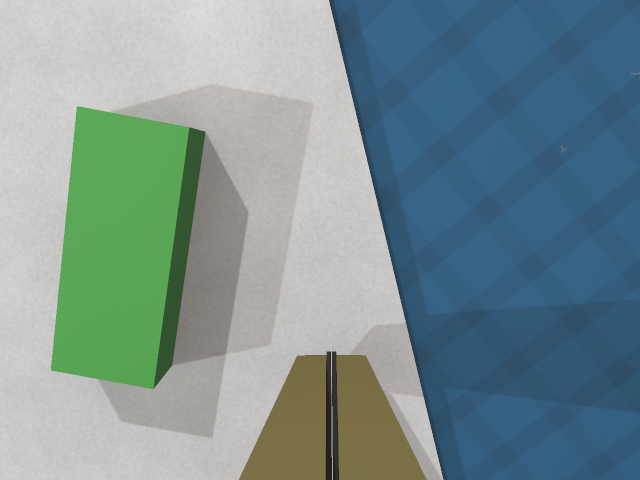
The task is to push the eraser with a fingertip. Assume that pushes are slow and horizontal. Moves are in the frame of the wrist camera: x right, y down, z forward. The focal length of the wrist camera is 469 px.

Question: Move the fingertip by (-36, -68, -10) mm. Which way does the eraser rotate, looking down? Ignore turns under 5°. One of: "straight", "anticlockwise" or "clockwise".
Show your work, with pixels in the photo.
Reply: The push goes from (331, 371) to (151, 45).
In the photo, it goes mostly up.
The center of mass is at (129, 249).
The push's line passes right of the center of mass.
Pushing up, right of the center of mass, turns it counterclockwise.
Answer: anticlockwise

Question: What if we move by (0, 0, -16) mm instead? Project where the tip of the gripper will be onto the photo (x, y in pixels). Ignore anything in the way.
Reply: (333, 395)

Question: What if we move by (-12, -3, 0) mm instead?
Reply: (278, 356)

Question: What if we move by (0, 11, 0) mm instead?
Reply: (331, 421)
